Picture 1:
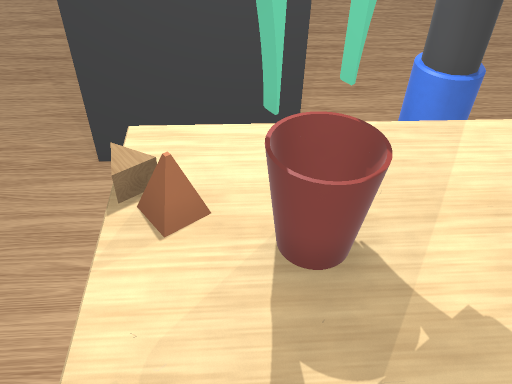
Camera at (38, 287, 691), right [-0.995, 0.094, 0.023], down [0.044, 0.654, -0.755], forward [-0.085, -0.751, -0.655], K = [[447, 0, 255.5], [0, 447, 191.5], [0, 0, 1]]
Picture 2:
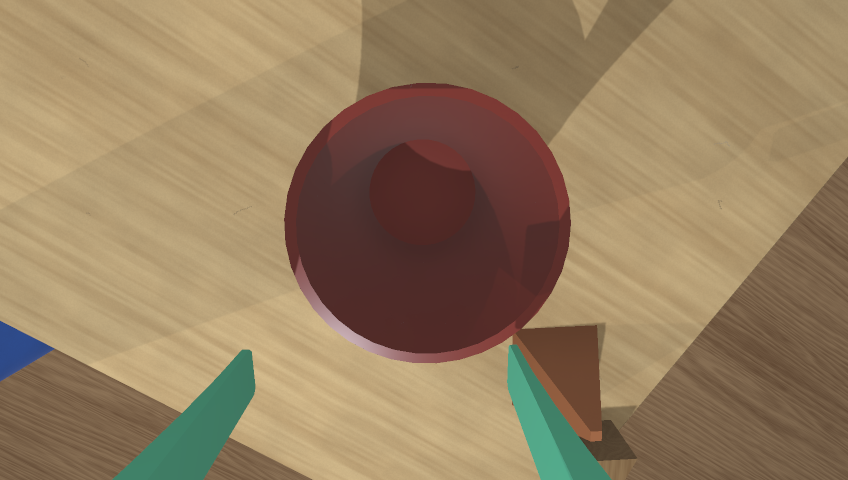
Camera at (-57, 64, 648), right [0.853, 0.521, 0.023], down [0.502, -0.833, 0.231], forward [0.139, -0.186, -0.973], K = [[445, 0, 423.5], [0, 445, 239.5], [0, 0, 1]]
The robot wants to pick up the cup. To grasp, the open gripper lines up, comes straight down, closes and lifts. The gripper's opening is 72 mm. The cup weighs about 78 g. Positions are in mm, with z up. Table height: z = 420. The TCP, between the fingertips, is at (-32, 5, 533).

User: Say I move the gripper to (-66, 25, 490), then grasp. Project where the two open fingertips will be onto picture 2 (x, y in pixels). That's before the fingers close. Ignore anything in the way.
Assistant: (233, 217) and (434, 215)

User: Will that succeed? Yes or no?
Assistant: Yes
